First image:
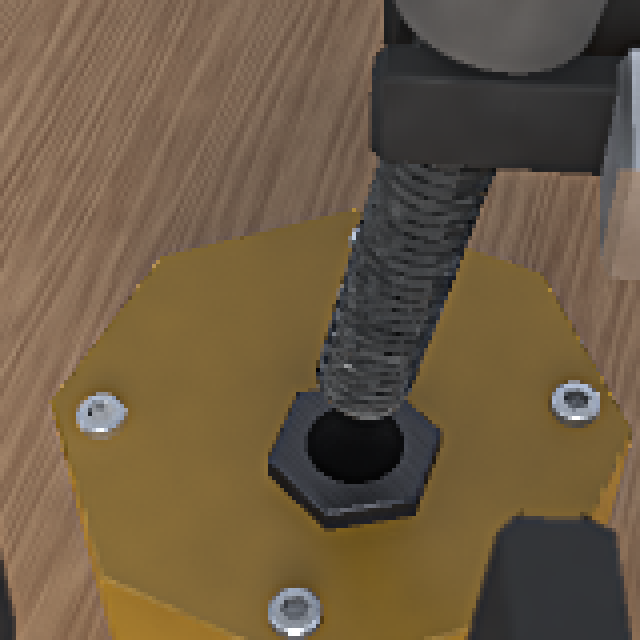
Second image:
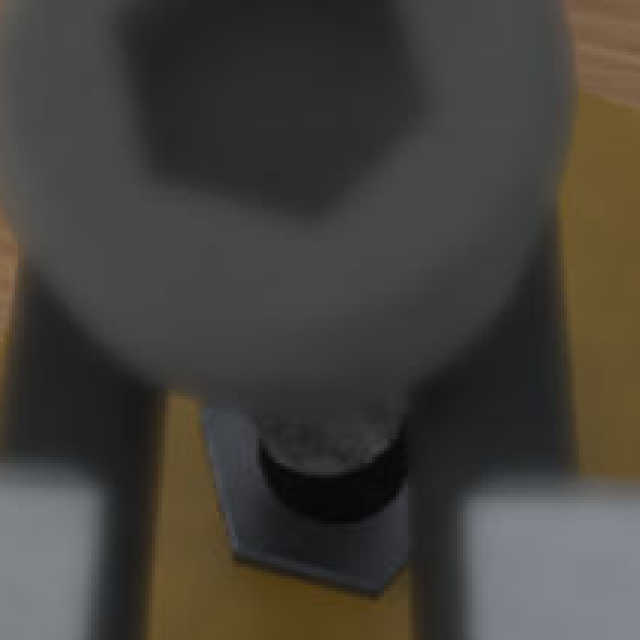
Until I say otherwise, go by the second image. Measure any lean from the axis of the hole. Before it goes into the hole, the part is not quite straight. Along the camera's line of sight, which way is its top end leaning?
Toward the camera
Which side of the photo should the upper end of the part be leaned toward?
The right.
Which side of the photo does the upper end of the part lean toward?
The left.
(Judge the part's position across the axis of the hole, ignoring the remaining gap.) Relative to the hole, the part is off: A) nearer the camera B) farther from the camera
A
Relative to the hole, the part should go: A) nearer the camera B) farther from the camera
B
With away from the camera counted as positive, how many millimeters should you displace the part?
1.0 mm
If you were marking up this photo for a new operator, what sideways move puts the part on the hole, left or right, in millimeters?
Right, 1.2 mm
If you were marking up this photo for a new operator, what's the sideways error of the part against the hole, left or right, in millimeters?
Left, 1.2 mm
